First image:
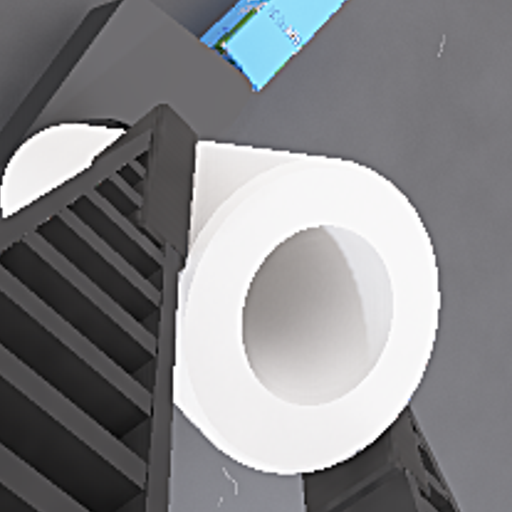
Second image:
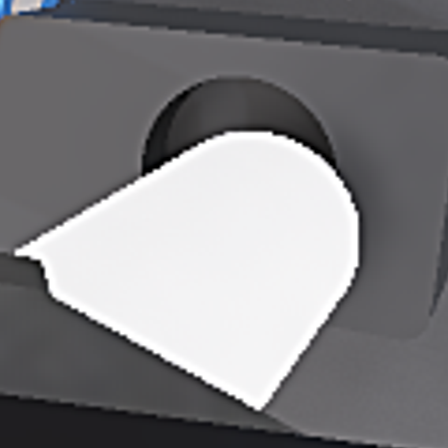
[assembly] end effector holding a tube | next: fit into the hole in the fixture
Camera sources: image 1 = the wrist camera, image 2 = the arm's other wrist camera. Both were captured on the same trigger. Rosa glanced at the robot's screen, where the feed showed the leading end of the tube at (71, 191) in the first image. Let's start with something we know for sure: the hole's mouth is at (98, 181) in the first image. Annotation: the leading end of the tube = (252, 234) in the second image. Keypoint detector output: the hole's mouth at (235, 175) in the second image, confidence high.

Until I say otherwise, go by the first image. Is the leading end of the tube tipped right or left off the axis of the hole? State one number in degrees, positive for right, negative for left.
0

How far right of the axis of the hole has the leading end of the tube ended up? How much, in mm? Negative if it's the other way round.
-9.7

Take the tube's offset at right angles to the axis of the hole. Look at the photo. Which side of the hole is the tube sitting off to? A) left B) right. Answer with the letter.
A

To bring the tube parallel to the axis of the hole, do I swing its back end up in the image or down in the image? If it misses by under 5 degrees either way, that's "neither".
neither

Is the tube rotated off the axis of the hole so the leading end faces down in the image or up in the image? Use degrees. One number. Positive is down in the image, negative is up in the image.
1
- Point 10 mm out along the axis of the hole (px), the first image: (108, 185)
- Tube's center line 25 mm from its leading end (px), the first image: (94, 202)
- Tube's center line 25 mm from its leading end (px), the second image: (209, 273)
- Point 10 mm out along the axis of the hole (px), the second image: (220, 187)
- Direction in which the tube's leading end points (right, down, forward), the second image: [0.47, -0.20, 0.86]
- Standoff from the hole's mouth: 9.6 mm
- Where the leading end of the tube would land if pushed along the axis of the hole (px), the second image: (266, 221)
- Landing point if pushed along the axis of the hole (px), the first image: (63, 187)
